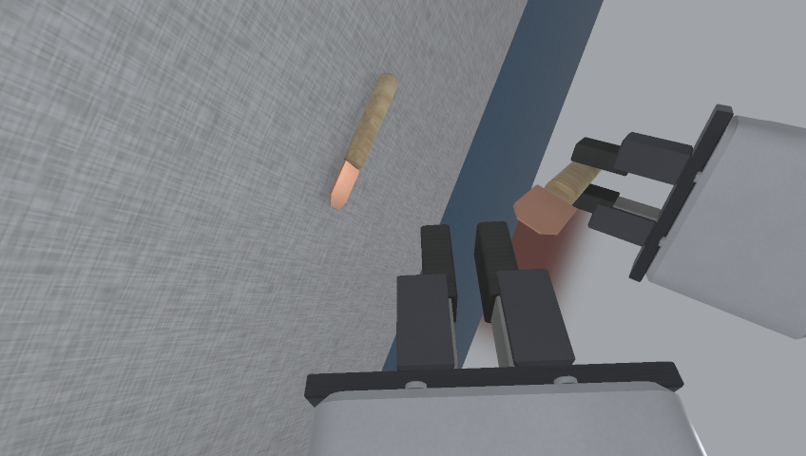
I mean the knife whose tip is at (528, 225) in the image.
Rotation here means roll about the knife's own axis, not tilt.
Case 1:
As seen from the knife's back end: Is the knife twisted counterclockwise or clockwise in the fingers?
counterclockwise
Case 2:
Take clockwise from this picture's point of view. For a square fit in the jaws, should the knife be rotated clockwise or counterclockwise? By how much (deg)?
counterclockwise, 14°
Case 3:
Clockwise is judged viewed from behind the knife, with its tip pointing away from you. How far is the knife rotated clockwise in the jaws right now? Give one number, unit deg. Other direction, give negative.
-14
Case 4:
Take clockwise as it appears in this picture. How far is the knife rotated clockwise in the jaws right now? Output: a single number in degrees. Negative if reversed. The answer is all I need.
14
